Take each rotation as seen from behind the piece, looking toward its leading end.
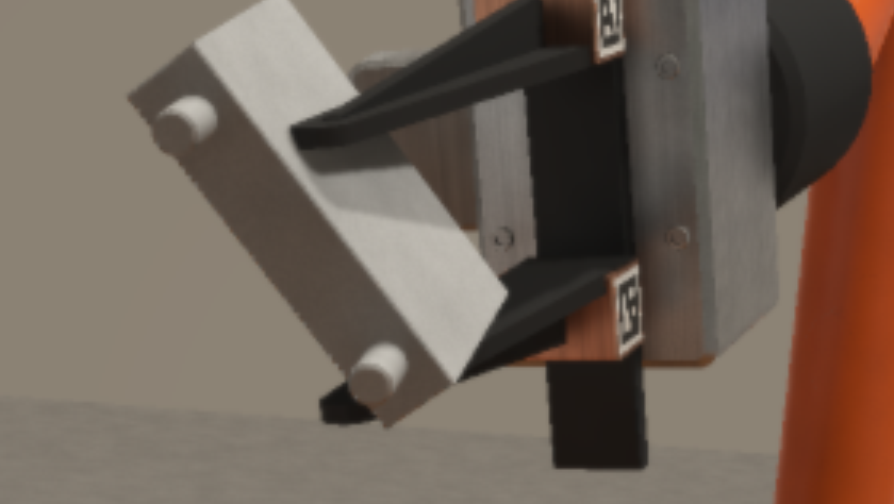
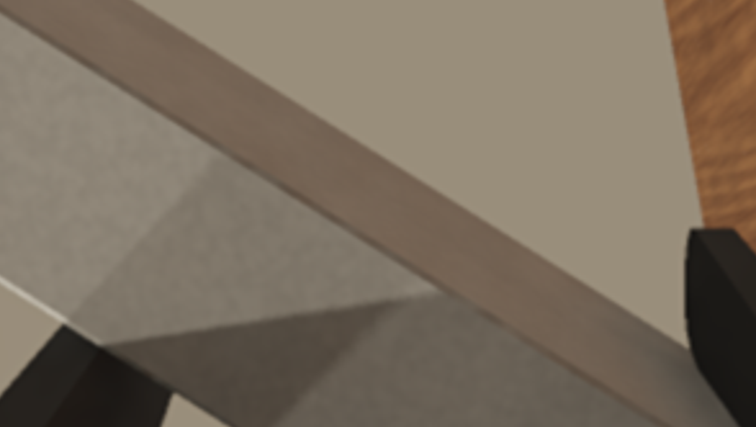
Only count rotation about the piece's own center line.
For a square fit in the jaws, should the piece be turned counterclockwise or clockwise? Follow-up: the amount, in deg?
Counterclockwise, 32°
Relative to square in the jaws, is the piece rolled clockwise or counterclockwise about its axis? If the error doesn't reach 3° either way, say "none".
Clockwise
